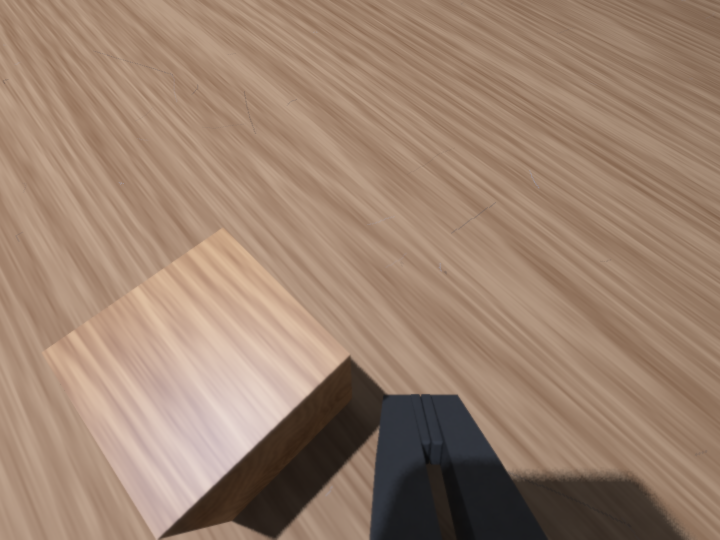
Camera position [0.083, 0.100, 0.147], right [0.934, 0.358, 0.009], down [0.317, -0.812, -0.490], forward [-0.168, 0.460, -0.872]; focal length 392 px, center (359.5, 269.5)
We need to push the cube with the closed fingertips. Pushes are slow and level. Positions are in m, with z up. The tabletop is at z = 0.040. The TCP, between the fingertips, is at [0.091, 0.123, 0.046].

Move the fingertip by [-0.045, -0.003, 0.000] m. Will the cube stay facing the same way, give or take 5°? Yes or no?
No

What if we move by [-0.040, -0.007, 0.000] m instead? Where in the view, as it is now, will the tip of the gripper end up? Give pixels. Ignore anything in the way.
[262, 371]

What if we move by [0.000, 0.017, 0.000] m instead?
[437, 342]
